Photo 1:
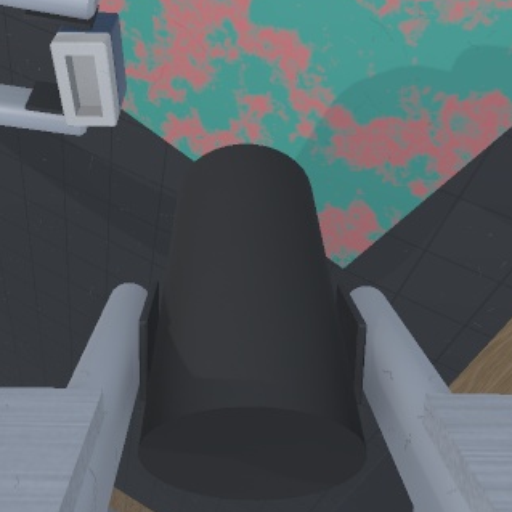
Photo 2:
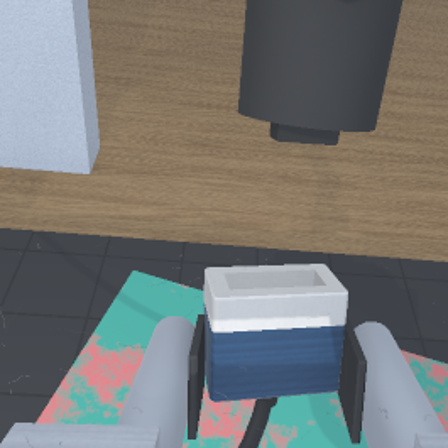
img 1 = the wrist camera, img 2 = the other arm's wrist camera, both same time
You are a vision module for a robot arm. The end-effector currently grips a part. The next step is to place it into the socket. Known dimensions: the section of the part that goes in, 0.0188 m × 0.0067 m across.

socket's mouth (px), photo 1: x=84, y=87
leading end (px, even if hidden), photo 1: x=244, y=183
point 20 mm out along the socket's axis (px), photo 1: x=68, y=124
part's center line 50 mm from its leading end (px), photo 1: x=248, y=343
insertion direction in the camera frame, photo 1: [0.01, -0.61, 0.79]
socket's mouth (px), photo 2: x=274, y=279
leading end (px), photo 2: x=303, y=141
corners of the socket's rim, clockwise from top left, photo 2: x=223, y=273, x=314, y=269, x=326, y=285, x=229, y=289
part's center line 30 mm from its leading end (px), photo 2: x=318, y=33
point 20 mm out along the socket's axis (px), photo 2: x=280, y=187
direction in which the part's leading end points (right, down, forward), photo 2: [-0.12, 0.96, 0.27]
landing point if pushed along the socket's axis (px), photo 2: x=298, y=212
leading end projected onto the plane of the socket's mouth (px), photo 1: x=242, y=141
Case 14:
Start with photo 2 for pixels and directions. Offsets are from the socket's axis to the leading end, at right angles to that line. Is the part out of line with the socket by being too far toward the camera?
No
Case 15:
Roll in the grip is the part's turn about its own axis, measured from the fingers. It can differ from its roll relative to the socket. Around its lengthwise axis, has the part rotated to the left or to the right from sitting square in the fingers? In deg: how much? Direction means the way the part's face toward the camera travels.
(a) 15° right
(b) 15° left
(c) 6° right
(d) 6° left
c
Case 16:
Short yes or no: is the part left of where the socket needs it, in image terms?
No
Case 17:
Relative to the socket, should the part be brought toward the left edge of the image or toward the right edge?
It should be brought toward the left edge.
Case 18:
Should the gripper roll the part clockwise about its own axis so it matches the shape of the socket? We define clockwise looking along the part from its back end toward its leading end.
yes
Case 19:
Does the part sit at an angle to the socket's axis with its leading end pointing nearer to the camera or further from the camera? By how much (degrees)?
nearer, 1°
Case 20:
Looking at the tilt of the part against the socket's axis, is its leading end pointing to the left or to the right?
left
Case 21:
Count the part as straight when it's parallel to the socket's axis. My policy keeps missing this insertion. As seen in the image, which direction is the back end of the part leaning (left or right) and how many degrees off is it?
Right, 4 degrees
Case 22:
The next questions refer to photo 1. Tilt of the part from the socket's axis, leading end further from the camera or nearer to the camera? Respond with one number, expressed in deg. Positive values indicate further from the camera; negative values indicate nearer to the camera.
-4
